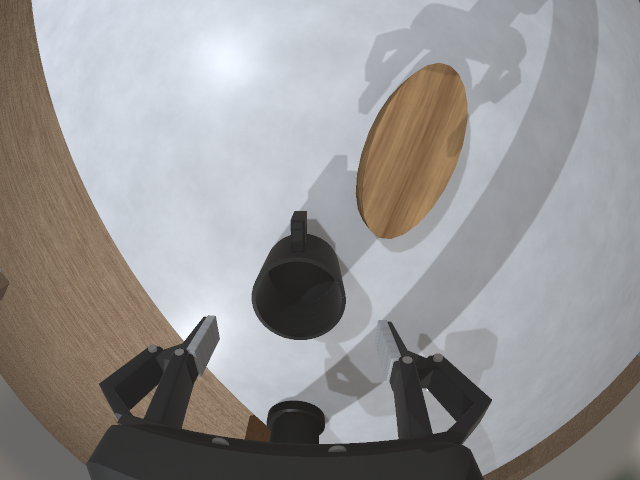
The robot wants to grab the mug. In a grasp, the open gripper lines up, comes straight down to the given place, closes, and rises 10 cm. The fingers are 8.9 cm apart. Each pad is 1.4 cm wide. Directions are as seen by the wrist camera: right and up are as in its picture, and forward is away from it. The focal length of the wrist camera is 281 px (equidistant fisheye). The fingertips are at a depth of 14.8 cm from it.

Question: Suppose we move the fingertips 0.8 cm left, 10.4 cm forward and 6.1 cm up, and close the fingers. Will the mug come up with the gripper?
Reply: Yes.

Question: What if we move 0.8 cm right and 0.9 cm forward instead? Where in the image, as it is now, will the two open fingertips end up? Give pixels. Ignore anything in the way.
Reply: (235, 324) and (386, 326)

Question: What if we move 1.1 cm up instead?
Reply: (216, 308) and (376, 312)

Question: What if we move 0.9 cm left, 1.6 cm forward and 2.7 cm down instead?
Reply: (216, 358) and (354, 363)

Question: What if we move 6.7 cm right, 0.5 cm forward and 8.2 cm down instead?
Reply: (333, 440) and (456, 426)
